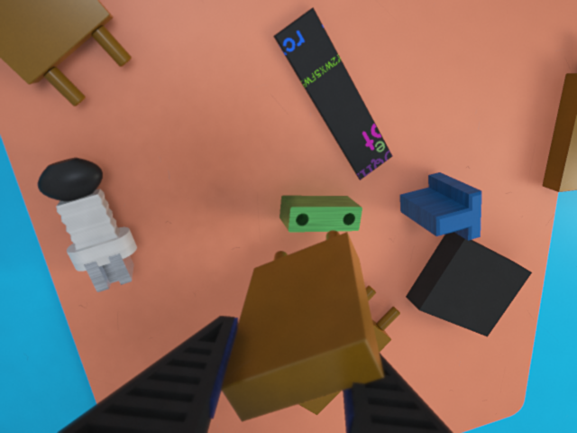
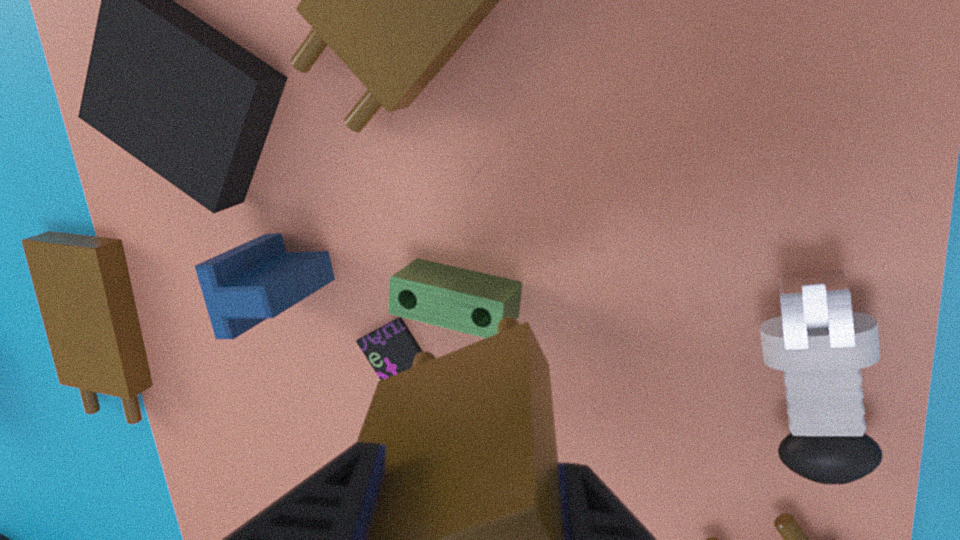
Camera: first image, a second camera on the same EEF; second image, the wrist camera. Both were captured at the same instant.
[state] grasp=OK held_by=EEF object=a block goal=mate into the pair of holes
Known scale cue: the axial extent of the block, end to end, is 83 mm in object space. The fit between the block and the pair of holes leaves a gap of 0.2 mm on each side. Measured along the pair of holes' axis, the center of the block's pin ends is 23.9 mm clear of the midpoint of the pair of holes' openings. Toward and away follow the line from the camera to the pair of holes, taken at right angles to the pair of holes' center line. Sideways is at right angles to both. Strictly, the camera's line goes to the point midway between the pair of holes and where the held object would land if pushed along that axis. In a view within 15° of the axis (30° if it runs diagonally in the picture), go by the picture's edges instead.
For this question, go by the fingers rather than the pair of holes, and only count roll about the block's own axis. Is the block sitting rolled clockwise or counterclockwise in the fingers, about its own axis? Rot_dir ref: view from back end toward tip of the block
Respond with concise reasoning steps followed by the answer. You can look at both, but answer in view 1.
Across its tip, its midline runs from (275, 259) to (339, 233)
Square in the fingers, that would run from (271, 242) to (342, 250)
So it's rolled about 30° counterclockwise
So: Counterclockwise
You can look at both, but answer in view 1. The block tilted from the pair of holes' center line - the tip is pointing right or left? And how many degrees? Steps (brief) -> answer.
Tip at (306, 246)
50 mm back along its center line: (303, 311)
If it were straight, that would be at (351, 308)
The difference has a component of 45.8 px left
At about 2.87 px/mm, that's 45.8 / 2.87 = 16.0 mm
Its back end leans asin(16.0 / 50) = 19° that way, so its tip points right
So: Right, 19 deg
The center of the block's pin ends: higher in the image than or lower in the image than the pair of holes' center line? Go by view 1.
Lower
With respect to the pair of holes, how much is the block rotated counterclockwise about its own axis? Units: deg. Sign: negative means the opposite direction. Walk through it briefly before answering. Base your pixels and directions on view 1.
Across its tip, its midline runs from (275, 259) to (339, 233)
Matched to the pair of holes, that would run from (271, 242) to (342, 250)
So it's rolled about 30° counterclockwise
So: 30
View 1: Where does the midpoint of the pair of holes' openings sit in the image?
(326, 219)
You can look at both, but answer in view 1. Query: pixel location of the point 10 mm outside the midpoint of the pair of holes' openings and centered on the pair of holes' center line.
(333, 226)
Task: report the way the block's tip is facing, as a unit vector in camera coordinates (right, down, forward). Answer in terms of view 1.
[0.05, -0.36, 0.93]
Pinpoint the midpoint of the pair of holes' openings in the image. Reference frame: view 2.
(443, 308)
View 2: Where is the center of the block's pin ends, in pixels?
(466, 344)
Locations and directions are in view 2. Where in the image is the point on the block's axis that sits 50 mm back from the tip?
(451, 454)
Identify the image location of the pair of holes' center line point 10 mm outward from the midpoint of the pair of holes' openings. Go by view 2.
(429, 321)
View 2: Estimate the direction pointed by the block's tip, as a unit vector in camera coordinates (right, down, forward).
[0.05, -0.36, 0.93]
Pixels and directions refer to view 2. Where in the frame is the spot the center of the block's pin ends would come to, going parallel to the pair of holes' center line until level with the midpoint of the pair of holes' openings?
(497, 310)
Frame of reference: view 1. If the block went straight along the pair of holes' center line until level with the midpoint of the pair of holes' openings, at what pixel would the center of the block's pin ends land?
(292, 226)
